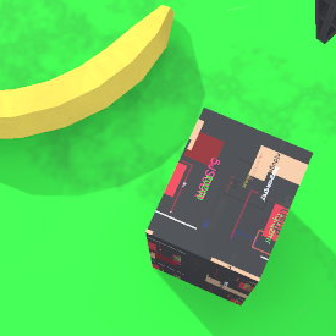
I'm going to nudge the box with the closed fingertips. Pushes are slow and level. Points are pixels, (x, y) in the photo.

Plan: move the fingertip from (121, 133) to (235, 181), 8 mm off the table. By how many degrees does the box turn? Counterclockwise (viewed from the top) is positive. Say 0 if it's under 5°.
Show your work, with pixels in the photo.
In the photo, it goes mostly right.
The center of mass is at (224, 216). Projected to the push's height, it's at (220, 231).
The push's line passes above the center of mass.
Pushing right, above the center of mass, turns it clockwise.
Answer: -44
